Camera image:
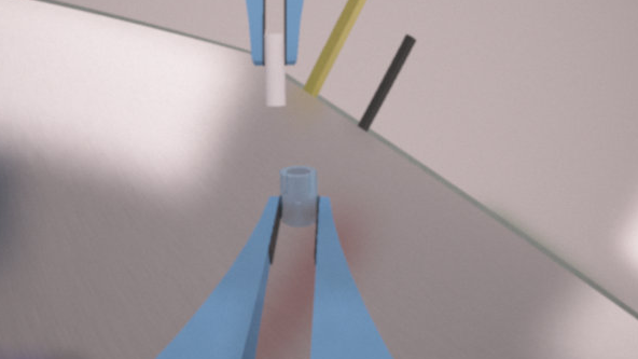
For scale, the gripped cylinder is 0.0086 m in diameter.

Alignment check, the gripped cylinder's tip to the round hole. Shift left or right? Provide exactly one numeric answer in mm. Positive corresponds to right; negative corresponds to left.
+9

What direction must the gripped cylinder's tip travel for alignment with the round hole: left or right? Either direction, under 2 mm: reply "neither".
Right

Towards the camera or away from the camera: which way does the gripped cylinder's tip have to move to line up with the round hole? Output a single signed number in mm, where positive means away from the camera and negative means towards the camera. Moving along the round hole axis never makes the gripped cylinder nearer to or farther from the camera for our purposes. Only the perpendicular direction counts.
-4

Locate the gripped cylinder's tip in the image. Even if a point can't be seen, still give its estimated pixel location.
(275, 105)

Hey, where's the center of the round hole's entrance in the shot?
(298, 171)

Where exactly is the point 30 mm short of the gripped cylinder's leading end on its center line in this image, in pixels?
(274, 36)

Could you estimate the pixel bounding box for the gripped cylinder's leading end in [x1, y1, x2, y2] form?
[266, 103, 285, 106]

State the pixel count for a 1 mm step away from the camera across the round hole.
0.7

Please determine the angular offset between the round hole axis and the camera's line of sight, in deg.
73 deg

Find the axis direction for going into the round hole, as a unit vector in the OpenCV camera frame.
[0.00, 0.99, 0.17]

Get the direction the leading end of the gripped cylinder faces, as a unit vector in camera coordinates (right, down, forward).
[0.01, 0.99, 0.17]

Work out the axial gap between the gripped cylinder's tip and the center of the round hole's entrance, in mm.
29 mm

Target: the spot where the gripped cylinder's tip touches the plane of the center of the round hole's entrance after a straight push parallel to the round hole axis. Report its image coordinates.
(277, 169)

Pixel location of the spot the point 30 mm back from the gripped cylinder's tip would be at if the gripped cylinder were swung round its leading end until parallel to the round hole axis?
(274, 36)

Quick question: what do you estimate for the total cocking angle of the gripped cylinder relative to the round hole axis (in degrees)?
1 deg
